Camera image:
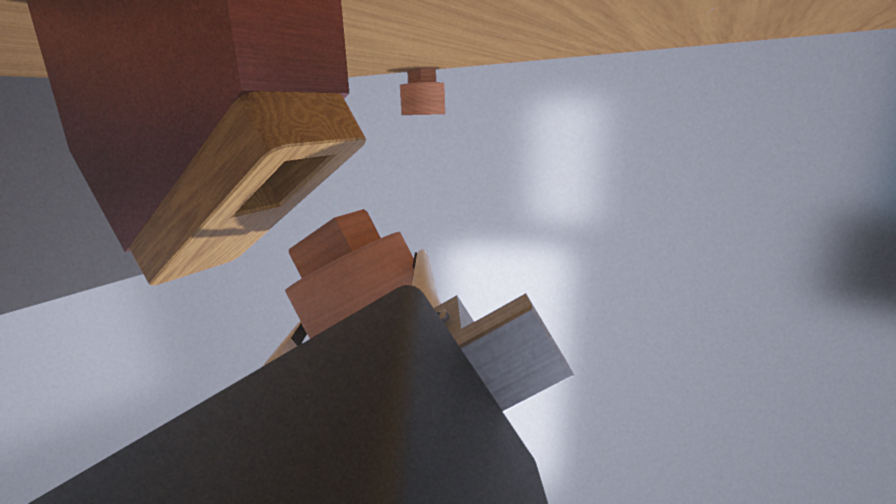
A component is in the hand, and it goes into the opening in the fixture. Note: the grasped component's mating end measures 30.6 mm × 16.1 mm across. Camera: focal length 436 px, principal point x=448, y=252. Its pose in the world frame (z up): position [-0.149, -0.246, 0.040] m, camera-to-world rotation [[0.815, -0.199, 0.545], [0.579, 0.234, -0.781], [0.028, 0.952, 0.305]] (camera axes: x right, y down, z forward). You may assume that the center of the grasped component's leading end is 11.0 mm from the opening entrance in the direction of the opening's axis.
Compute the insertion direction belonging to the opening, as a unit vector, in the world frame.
[-0.22, -0.49, -0.85]
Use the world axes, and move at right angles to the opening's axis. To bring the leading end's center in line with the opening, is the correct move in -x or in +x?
-x
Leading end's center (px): x=325, y=229
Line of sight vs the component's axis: 81°
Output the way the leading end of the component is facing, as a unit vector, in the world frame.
[-0.20, -0.46, -0.87]
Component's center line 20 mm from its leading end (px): x=350, y=276
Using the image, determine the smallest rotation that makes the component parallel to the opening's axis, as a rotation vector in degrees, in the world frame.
[-2, 1, 0]
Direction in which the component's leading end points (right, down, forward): [-0.45, -0.89, -0.02]
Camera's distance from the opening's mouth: 14.0 cm
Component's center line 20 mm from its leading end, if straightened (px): x=351, y=276
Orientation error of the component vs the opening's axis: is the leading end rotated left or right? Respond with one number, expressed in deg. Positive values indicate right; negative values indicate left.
+1
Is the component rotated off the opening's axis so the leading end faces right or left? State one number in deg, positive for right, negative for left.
+1
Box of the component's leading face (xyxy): [288, 208, 363, 248]
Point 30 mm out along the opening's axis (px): x=331, y=275
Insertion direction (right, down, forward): [-0.48, -0.88, 0.00]
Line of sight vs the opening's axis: 73°
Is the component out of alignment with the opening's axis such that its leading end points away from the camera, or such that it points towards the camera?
Towards
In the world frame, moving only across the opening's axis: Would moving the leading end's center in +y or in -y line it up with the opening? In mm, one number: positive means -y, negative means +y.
-26.7
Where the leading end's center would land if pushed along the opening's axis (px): x=311, y=203
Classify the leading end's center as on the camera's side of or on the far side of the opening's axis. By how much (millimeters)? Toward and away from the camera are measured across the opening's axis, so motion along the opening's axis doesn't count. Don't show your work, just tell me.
32.8 mm to the far side
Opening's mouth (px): x=282, y=186
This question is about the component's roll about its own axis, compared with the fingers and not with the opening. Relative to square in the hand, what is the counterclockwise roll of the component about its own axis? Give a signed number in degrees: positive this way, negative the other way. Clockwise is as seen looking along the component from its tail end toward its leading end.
+28
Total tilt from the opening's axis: 2°
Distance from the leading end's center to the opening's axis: 33.3 mm
